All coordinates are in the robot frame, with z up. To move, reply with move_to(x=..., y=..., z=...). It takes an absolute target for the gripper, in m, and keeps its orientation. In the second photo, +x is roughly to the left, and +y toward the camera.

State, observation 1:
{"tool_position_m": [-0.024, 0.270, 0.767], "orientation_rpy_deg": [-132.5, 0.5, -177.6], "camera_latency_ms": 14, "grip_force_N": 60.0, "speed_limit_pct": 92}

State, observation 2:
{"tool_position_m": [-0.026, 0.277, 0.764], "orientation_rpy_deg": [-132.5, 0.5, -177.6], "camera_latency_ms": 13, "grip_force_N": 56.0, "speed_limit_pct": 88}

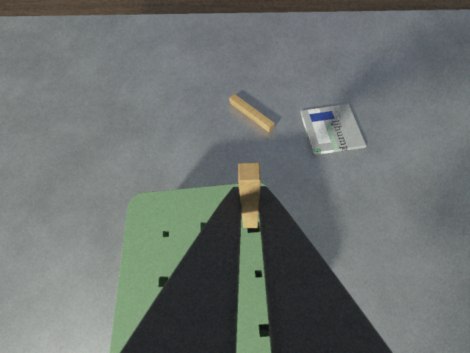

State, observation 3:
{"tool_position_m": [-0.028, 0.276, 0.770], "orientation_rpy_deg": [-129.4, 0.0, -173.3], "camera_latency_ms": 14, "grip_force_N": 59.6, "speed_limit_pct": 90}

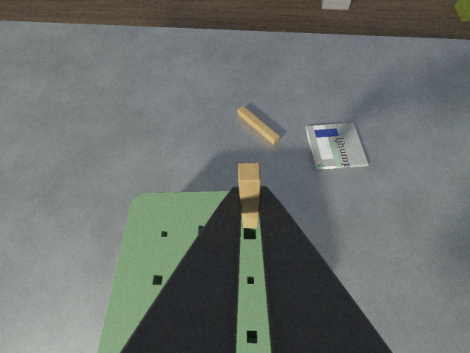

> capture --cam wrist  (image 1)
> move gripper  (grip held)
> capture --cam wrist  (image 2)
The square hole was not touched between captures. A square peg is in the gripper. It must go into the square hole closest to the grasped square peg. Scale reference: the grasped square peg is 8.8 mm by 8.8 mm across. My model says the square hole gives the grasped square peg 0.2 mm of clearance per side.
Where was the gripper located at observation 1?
[-0.024, 0.270, 0.767]
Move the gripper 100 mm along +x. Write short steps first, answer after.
Now at [-0.028, 0.276, 0.770]
Move by [0.100, 0.000, 0.000]
x: -0.028 + 0.100 = 0.072
y: 0.276 + 0.000 = 0.276
z: 0.770 + 0.000 = 0.770
So: move_to(x=0.072, y=0.276, z=0.770)
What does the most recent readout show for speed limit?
90%
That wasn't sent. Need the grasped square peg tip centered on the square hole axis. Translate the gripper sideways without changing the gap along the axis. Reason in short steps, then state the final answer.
Now at [-0.028, 0.276, 0.770]
Move by [0.001, 0.000, 0.000]
x: -0.028 + 0.001 = -0.027
y: 0.276 + 0.000 = 0.276
z: 0.770 + 0.000 = 0.770
So: move_to(x=-0.027, y=0.276, z=0.770)
